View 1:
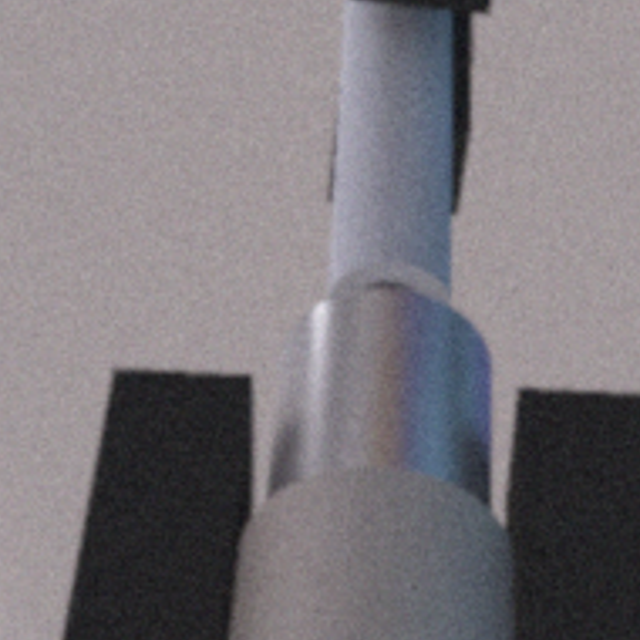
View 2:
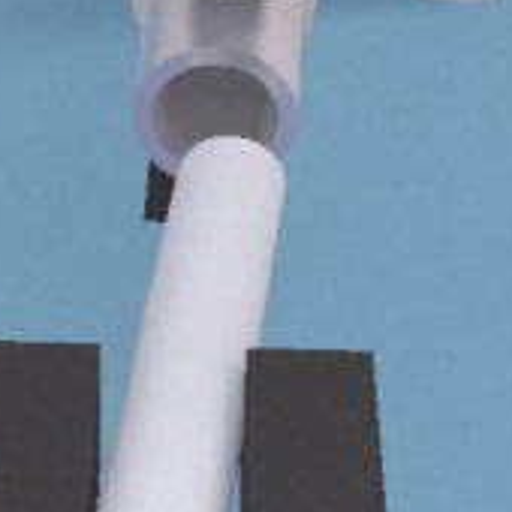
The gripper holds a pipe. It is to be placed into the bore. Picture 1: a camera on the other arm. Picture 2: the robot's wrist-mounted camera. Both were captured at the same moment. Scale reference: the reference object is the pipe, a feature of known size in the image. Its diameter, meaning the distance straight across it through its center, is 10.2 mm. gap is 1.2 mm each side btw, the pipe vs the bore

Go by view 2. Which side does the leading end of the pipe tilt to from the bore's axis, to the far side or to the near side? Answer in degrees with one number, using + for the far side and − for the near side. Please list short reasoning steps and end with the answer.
If it were straight, the pipe would be seen about 37° from end-on
It's seen about 36° from end-on
Its rear end leans 37 - 36 = 1° to the near side, so its leading end points to the far side
=> +1
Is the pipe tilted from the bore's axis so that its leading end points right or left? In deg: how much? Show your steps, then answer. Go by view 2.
Leading end at (231, 181)
30 mm back along its center line: (188, 392)
If it were straight, that would be at (216, 399)
The difference has a component of 28.4 px left
At about 12.05 px/mm, that's 28.4 / 12.05 = 2.4 mm
Its rear end leans asin(2.4 / 30) = 5° that way, so its leading end points right
=> 5 degrees right
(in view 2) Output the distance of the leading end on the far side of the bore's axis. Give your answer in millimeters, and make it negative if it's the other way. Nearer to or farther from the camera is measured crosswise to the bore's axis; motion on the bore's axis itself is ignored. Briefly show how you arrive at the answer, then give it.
View 2: leading end at (231, 181), bore at (214, 118)
View 1: leading end at (389, 307), bore at (385, 369)
Let g be the gap along the axis, d the offset away from view 2's camera, and s the offset to the right in view 2
s ≈ 2.0 mm
In view 2 it looks 5.7 mm out along the axis: 0.57 g + 0.82 d - 0.01 s = 5.7
In view 1 it looks 5.1 mm out along the axis: 0.67 g - 0.04 d - 0.74 s = 5.1
Solving: g = 9.8 mm, d = 0.1 mm
=> +0.1
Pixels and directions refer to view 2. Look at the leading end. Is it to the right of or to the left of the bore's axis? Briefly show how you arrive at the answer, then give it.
Leading end at (231, 181), bore at (214, 118)
Gap along the axis ≈ 9.9 mm
Pushed straight in, it lands at (235, 121)
Its miss has a component of 20.6 px right
Scale that way ≈ 10.16 px/mm
Offset = 20.6 / 10.16 = 2.0 mm
=> Right
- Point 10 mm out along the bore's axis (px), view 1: (389, 286)
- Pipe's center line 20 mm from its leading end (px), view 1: (394, 146)
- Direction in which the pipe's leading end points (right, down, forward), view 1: [-0.04, 0.75, -0.66]
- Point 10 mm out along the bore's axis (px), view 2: (209, 179)
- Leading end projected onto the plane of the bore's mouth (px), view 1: (385, 388)
